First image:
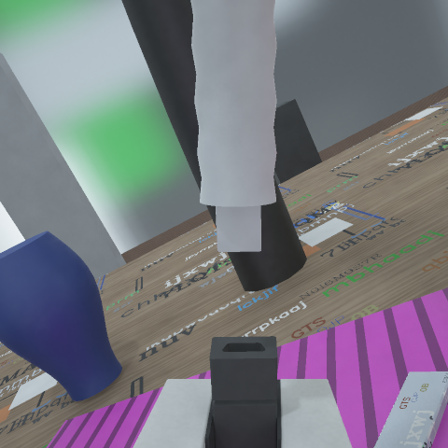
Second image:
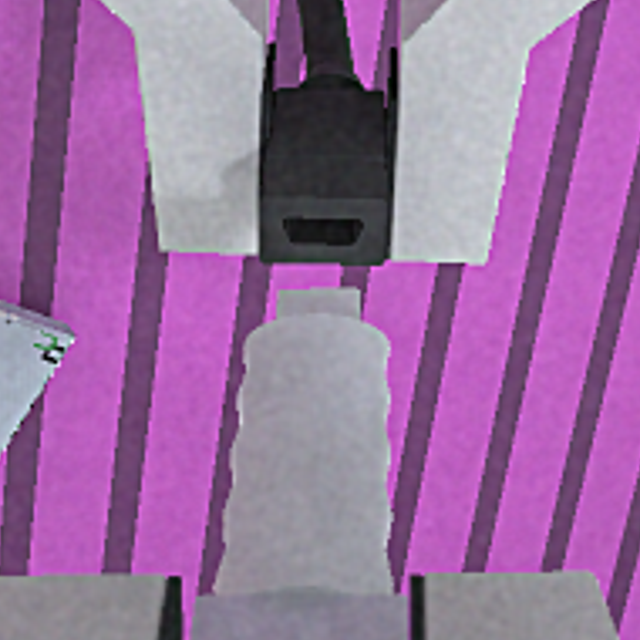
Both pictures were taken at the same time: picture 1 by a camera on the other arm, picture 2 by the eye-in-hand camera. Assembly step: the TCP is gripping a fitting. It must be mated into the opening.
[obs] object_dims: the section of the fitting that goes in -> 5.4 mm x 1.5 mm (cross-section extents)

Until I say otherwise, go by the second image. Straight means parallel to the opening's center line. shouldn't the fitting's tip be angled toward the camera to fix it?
no
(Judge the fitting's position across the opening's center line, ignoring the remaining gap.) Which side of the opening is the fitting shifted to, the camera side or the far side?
The camera side, 2.8 mm.
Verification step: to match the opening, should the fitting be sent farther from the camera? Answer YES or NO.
YES
